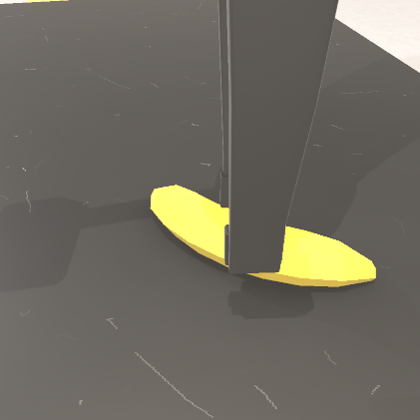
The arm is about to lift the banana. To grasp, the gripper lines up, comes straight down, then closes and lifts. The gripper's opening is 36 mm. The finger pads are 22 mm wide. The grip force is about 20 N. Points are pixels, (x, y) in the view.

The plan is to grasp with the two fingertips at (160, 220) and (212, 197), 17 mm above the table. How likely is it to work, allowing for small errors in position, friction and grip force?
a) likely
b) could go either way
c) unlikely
b
